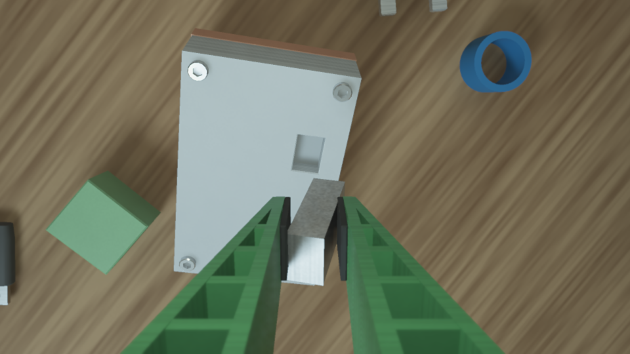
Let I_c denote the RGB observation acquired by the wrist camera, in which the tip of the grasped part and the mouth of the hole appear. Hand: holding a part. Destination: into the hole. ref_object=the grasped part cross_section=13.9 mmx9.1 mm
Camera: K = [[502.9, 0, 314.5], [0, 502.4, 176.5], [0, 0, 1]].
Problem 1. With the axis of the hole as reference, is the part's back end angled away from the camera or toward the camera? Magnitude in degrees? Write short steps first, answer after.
Tip at (328, 200)
20 mm back along its center line: (312, 240)
If it were straight, that would be at (333, 244)
The difference has a component of 3.7 px toward the camera
At about 3.1 px/mm, that's 3.7 / 3.1 = 1.2 mm
Its back end leans asin(1.2 / 20) = 3° that way, so its tip points away from the camera
=> toward, 3°
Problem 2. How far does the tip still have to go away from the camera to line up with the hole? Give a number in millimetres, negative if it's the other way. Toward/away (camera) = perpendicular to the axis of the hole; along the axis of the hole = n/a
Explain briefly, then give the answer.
Tip at (328, 200), hole at (308, 154)
Gap along the axis ≈ 39.3 mm
Pushed straight in, it lands at (322, 139)
Its miss has a component of 13.8 px toward the camera
Scale that way ≈ 2.47 px/mm
Offset = 13.8 / 2.47 = 5.6 mm
=> +5.6
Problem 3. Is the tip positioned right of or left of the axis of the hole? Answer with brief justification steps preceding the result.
Tip at (328, 200), hole at (308, 154)
Gap along the axis ≈ 39.3 mm
Pushed straight in, it lands at (322, 139)
Its miss has a component of 14.8 px right
Scale that way ≈ 2.79 px/mm
Offset = 14.8 / 2.79 = 5.3 mm
=> right
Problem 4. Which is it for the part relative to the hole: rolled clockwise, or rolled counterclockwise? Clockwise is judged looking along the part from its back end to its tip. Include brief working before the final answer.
Across its tip, its midline runs from (313, 198) to (344, 202)
Matched to the hole, that would run from (313, 196) to (343, 204)
So it's rolled about 10° counterclockwise
=> counterclockwise
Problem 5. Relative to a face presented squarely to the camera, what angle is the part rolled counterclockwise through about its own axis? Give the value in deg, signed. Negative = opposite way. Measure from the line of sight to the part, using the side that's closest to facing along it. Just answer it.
+17
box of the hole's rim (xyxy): [291, 134, 325, 173]
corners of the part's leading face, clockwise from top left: (313, 177), (345, 181), (343, 222), (313, 218)
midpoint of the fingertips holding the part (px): (314, 220)
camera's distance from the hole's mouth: 18.2 cm
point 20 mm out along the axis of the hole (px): (309, 183)
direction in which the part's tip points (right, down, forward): [0.22, -0.46, 0.86]
